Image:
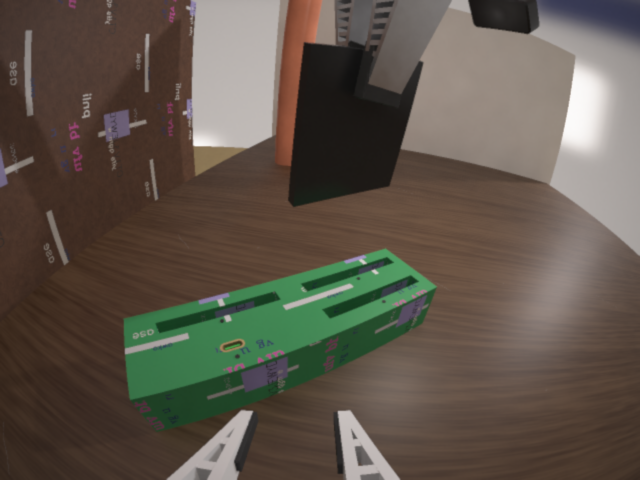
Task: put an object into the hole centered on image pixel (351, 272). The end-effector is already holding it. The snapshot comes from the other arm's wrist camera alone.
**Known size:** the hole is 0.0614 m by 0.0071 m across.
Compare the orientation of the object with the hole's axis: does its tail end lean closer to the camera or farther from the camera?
closer
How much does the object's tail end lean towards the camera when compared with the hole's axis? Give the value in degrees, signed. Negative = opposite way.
11
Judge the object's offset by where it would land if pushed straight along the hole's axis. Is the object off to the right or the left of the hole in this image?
The left
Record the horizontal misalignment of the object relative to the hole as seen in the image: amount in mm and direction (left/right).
10.3 mm left
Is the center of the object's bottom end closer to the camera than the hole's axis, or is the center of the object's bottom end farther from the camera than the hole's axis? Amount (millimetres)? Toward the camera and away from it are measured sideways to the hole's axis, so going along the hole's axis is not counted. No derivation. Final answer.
farther, 6.1 mm
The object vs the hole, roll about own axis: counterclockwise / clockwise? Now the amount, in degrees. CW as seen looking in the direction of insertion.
counterclockwise, 1°
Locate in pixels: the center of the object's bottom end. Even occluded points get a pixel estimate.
[343, 192]
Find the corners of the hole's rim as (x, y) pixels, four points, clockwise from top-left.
[300, 283], [386, 256], [394, 262], [307, 291]
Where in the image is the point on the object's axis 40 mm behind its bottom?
[358, 118]
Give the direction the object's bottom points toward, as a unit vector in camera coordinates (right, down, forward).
[-0.13, 0.74, 0.66]
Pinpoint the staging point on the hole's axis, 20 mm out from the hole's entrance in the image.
[356, 241]
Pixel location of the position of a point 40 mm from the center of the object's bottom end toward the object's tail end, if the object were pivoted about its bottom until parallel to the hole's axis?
[352, 114]
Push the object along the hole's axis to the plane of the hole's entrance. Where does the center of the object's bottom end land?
[334, 263]
